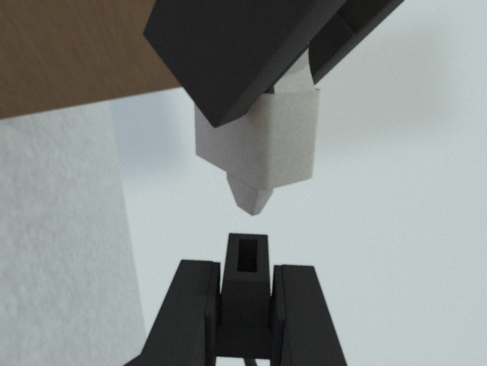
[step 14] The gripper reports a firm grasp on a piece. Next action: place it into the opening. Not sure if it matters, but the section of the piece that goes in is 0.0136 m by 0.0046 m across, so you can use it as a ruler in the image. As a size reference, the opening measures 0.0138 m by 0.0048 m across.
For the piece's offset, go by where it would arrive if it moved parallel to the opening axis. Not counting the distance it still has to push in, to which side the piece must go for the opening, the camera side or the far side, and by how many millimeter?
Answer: To the camera side, 6.5 mm.
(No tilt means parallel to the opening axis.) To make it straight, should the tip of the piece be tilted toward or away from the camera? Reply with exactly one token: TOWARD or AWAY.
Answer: AWAY
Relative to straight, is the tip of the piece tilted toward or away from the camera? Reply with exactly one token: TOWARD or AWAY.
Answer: TOWARD
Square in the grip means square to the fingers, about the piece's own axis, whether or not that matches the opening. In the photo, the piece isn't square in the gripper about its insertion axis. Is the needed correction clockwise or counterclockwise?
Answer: Counterclockwise
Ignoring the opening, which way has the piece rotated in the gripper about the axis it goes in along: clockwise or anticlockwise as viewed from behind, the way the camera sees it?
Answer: clockwise
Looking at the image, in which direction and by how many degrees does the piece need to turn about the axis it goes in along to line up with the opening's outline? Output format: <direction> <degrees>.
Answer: clockwise 36.3
